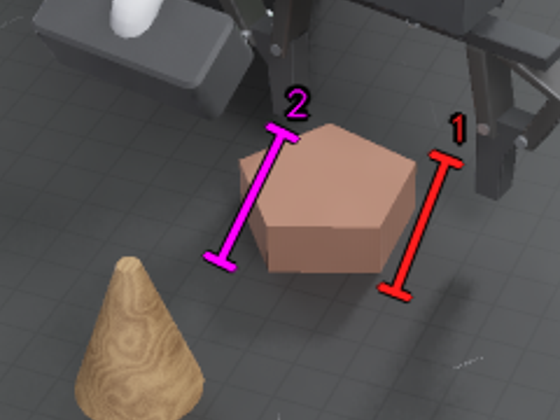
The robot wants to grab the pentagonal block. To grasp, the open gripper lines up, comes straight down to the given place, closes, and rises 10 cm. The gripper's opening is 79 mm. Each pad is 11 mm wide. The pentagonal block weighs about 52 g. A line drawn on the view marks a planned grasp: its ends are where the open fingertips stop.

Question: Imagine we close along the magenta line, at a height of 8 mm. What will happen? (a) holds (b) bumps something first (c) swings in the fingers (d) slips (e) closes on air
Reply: d
